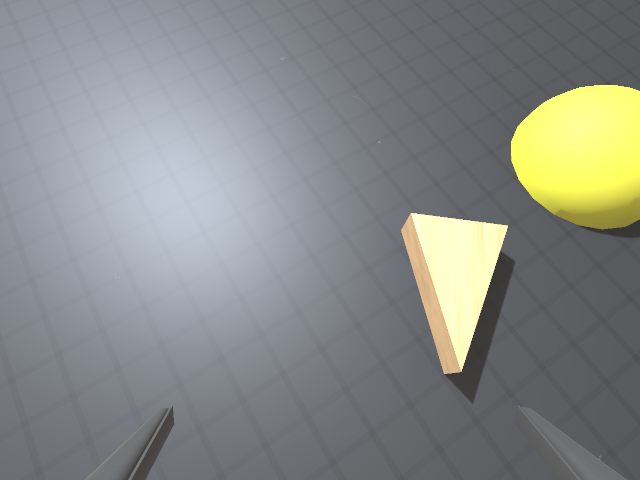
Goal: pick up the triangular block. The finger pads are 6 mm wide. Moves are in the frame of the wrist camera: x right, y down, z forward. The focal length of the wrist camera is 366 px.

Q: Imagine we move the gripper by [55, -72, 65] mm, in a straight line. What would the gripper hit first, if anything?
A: The dome

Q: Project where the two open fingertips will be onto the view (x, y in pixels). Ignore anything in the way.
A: [354, 185] and [560, 188]

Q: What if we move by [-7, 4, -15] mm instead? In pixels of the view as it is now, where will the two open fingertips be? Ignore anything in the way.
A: [116, 462] and [517, 460]

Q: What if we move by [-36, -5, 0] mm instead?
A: [40, 396] and [385, 396]

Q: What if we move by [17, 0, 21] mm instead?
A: [250, 384] and [533, 384]

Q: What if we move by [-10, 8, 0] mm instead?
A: [138, 443] and [480, 441]

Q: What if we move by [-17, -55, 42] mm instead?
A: [174, 220] and [415, 223]
